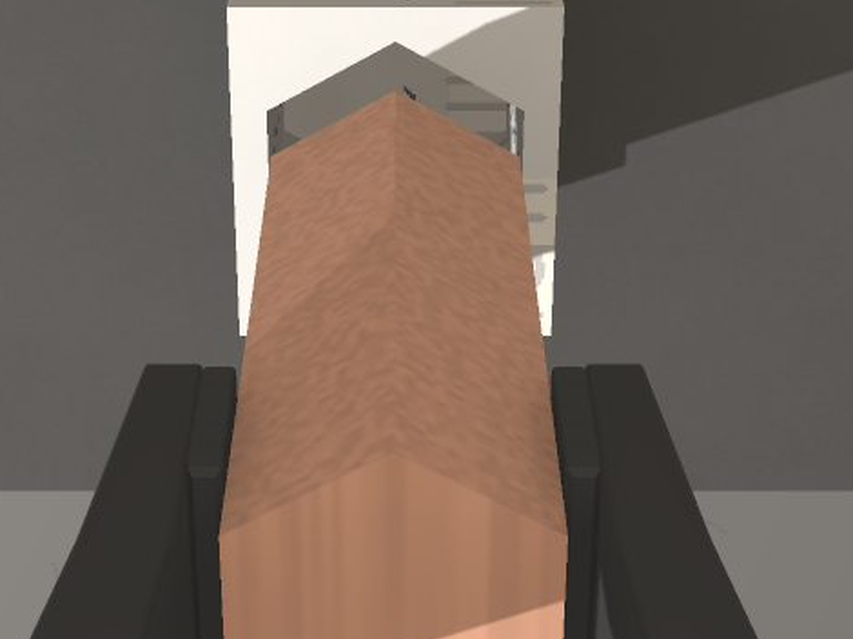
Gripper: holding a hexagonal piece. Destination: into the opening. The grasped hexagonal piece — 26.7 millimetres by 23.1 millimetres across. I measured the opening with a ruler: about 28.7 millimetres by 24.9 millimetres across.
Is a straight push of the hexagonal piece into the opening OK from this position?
Yes. It's lined up and straight, so slide it straight in.
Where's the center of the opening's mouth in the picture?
(395, 178)
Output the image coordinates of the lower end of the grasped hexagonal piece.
(395, 220)
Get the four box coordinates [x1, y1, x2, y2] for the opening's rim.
[267, 50, 523, 298]
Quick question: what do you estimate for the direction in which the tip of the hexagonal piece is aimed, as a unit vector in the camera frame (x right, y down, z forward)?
[0.00, -0.45, 0.89]
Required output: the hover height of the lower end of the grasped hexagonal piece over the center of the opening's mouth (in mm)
8.1 mm
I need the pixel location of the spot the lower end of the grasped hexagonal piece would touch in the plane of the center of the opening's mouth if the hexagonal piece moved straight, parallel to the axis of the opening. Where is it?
(395, 183)
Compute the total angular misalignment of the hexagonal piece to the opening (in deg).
0 deg
